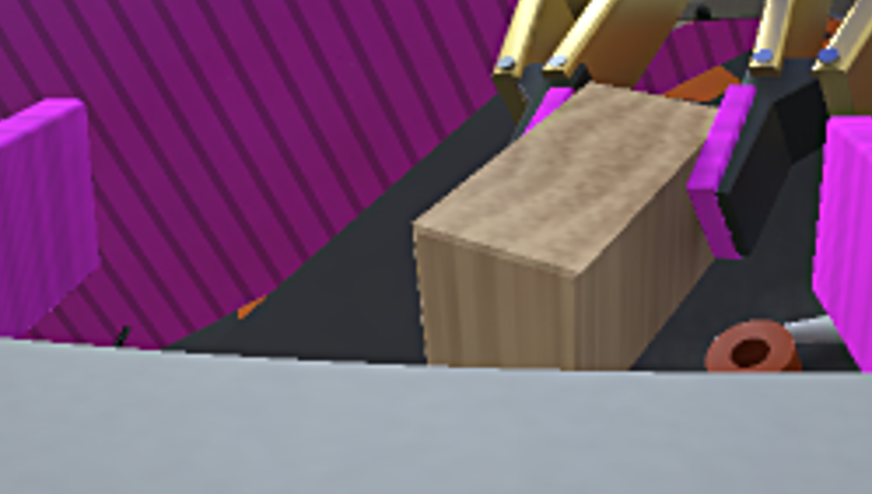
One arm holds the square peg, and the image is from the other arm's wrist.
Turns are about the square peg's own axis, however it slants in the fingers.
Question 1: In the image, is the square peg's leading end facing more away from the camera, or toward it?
Toward
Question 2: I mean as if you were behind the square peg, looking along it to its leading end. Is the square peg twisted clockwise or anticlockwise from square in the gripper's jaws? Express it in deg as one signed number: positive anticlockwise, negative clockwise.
12
